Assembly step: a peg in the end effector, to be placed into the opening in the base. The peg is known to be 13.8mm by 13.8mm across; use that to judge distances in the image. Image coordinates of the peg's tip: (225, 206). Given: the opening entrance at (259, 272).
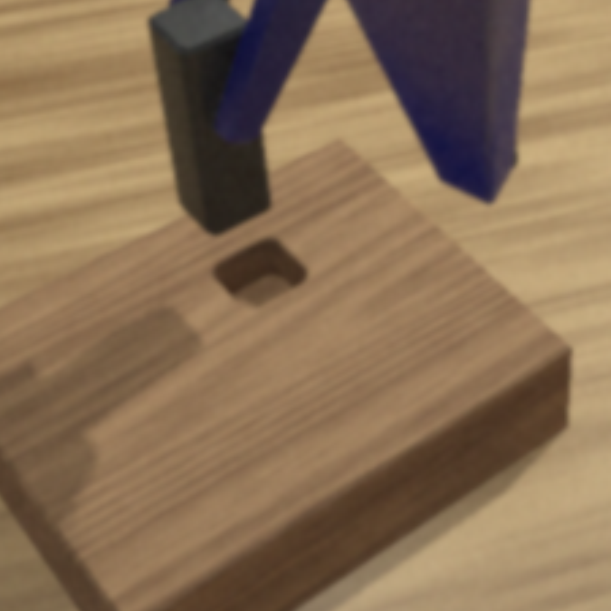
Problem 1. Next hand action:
Shift the peg 4.5 mm right and 2.4 mm to the far side. Then slide it straight in.
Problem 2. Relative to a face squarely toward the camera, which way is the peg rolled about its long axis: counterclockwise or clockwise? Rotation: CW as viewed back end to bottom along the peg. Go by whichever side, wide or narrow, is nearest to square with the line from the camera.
counterclockwise
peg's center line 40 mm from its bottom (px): (200, 35)
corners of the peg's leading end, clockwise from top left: (180, 202), (236, 175), (270, 209), (214, 238)
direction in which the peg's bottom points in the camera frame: [-0.04, 0.77, 0.64]
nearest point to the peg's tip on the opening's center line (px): (249, 193)
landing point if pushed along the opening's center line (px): (237, 284)
